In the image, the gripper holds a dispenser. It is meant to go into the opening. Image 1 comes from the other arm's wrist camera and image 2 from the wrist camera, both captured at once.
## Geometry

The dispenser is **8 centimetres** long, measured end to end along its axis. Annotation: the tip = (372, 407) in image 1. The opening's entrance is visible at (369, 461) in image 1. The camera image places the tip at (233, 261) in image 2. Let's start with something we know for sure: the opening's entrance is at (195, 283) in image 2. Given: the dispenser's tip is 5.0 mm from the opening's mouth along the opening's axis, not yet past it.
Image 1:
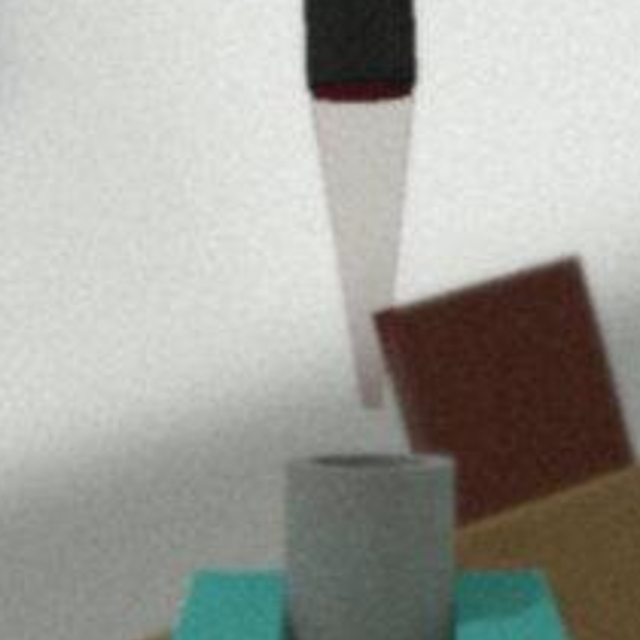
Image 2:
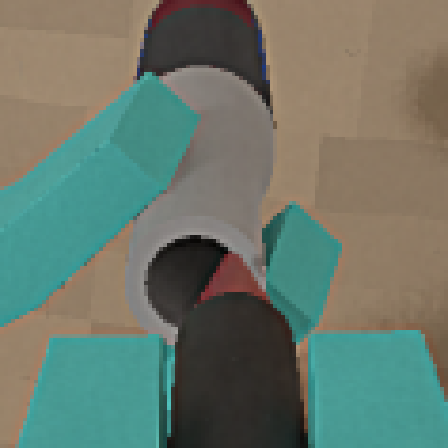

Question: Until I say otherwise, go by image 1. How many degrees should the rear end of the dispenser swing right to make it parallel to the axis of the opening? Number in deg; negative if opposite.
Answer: 2
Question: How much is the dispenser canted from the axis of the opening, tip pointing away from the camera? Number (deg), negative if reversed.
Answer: -2
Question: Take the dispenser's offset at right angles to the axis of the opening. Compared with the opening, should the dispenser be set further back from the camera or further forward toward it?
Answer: Further forward
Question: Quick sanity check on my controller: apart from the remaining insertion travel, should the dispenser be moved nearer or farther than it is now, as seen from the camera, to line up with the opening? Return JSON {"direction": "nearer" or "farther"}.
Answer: {"direction": "nearer"}
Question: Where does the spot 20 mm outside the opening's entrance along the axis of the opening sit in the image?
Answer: (369, 265)
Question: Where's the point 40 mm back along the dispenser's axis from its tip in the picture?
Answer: (360, 36)
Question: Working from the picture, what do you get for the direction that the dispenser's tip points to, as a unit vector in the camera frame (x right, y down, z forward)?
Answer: [0.03, 1.00, 0.06]
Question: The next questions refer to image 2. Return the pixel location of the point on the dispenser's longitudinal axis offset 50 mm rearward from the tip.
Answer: (236, 400)
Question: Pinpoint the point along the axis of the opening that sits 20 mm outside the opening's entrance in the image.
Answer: (193, 339)
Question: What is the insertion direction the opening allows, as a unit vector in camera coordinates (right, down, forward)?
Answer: [0.00, -0.26, 0.97]
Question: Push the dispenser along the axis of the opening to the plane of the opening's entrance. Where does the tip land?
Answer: (232, 248)
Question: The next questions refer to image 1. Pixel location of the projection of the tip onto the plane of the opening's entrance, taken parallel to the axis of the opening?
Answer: (372, 454)
